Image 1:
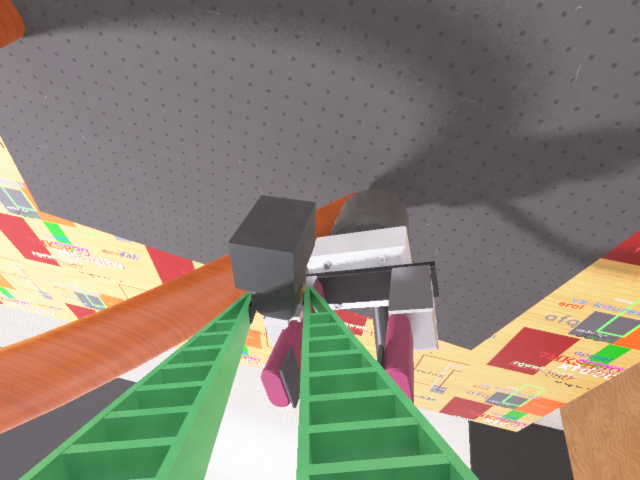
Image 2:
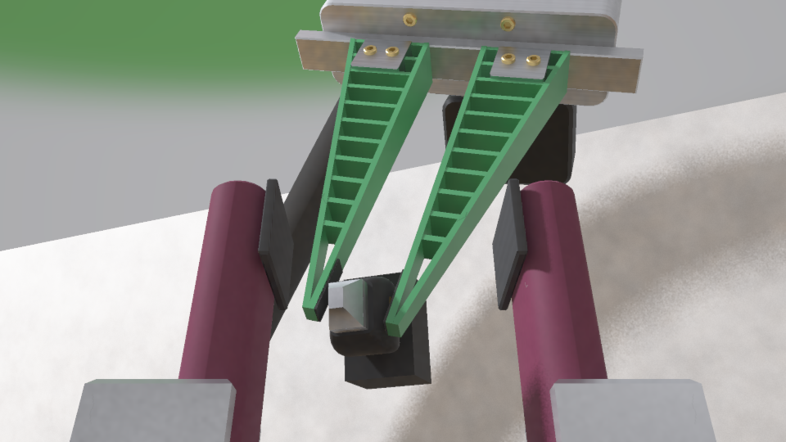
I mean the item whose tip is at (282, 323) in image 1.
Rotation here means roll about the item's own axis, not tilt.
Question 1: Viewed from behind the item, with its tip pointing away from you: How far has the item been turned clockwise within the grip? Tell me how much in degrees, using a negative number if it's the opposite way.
16
